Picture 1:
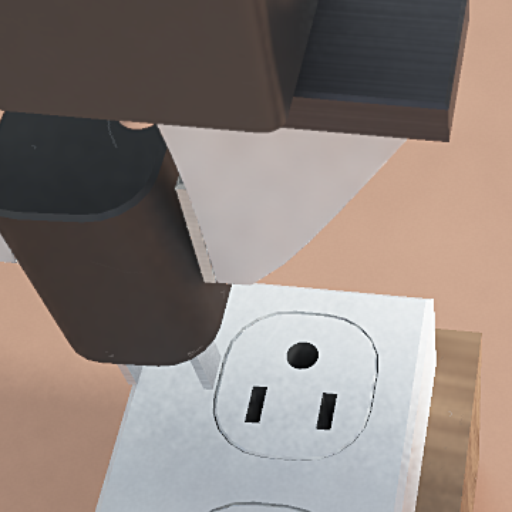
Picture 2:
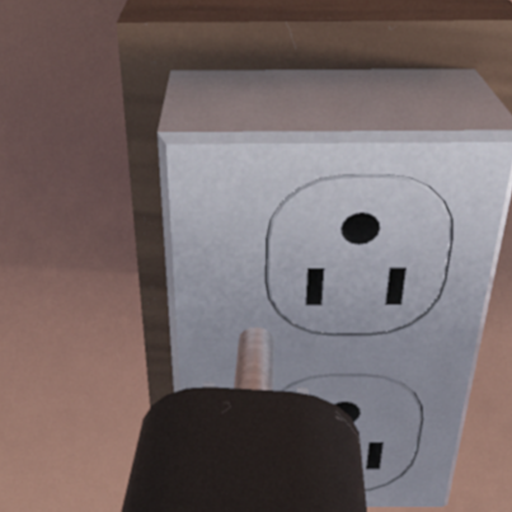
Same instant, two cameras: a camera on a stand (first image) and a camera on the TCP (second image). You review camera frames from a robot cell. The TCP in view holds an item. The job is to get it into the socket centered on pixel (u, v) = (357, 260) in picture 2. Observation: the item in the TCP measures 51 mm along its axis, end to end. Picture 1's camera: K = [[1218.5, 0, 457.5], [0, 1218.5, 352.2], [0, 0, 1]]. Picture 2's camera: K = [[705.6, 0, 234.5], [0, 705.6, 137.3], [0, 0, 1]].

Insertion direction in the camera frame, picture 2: [0.00, -0.46, 0.89]

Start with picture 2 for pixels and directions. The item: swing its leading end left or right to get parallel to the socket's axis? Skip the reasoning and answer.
Left

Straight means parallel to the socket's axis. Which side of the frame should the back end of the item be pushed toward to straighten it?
Right
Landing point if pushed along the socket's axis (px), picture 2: (253,286)
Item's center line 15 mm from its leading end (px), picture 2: (249,468)
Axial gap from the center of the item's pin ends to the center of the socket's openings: 17.7 mm
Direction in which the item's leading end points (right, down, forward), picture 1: [0.08, 0.54, 0.84]

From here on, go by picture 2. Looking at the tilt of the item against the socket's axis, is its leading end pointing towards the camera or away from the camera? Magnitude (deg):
Away, 1°
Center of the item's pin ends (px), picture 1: (183,345)
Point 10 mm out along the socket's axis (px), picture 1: (289,353)
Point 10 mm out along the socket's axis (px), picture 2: (368,303)
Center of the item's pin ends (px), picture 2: (256,371)
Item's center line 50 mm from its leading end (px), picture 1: (82,137)

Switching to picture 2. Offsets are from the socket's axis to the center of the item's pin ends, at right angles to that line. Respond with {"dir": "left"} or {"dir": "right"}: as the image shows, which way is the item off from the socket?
{"dir": "left"}
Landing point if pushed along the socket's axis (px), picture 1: (202,398)

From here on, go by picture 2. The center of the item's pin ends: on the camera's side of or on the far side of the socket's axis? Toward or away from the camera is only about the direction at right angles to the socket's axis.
Far side

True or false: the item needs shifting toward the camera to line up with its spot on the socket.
True
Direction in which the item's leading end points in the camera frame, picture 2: [0.07, -0.45, 0.89]
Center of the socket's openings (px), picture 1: (296,383)

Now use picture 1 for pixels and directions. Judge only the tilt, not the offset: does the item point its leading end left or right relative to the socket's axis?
Right

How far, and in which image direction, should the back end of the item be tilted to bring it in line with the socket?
4° to the right

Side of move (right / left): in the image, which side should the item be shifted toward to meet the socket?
Right

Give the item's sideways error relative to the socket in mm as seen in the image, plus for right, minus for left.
-16.7 mm
